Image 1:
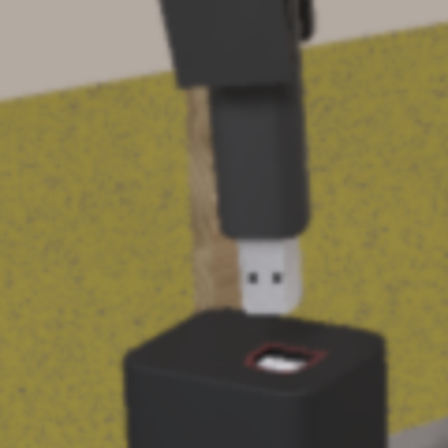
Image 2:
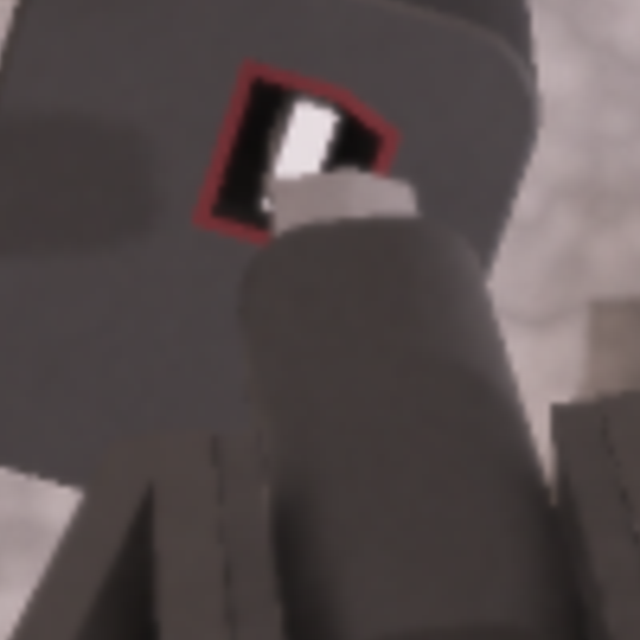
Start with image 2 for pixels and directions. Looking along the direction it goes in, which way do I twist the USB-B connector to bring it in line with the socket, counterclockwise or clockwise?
Twist it 21.7° clockwise.

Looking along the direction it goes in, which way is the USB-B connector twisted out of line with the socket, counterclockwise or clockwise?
It's twisted 21.7° counterclockwise out of line.

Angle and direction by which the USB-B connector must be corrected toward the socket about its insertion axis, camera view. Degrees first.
21.7° clockwise

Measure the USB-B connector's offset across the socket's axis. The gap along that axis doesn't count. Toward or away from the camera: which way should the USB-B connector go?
Toward the camera

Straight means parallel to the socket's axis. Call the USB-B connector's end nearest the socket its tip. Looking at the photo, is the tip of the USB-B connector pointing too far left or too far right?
It's pointing too far left.

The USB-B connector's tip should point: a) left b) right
b

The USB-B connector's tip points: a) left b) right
a

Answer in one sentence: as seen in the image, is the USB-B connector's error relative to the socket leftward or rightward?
Its error is rightward.

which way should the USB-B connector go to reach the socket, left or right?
left
